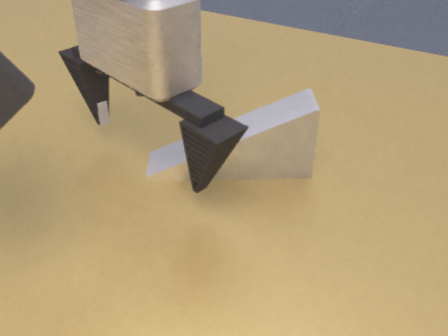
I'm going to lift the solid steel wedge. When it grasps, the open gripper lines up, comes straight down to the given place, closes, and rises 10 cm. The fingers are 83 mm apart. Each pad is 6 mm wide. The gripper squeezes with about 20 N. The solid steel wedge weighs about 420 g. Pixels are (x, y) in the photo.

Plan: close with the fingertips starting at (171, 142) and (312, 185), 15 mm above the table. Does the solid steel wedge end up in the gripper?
No
